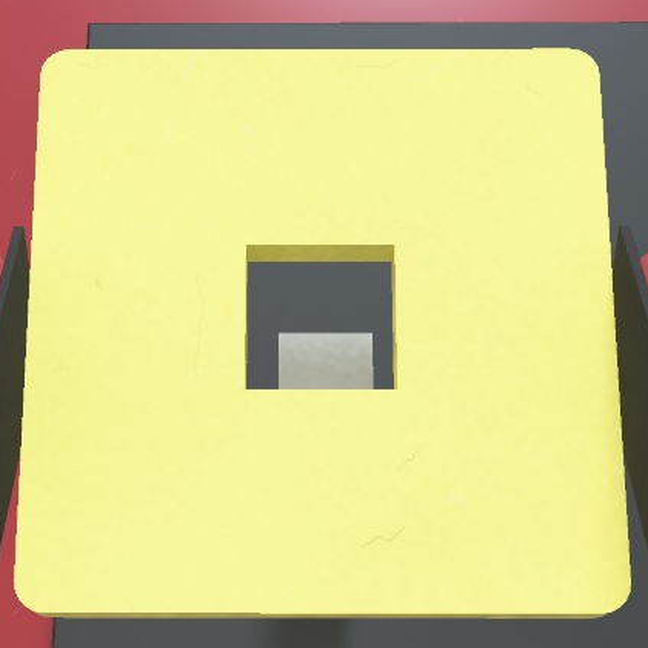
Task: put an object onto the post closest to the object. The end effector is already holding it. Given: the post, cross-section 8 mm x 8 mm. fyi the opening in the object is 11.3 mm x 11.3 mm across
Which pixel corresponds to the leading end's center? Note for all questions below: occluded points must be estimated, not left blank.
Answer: (319, 330)
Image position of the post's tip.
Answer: (325, 377)
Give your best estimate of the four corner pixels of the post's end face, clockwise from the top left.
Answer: (278, 333), (372, 332), (373, 422), (278, 422)
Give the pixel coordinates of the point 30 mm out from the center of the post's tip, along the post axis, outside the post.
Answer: (333, 229)
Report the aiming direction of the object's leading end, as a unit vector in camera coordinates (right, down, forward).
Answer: [0.01, 0.28, 0.96]
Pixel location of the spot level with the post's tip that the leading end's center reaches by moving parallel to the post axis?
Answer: (318, 380)
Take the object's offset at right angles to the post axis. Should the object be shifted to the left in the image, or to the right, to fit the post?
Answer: It should be shifted to the right.
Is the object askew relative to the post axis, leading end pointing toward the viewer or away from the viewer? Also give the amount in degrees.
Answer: 5° away
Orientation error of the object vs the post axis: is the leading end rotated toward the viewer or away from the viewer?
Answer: away
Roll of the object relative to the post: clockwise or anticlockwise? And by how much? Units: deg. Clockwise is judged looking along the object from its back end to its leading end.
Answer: 0°
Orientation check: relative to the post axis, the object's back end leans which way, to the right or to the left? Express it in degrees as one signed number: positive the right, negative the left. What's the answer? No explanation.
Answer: 0
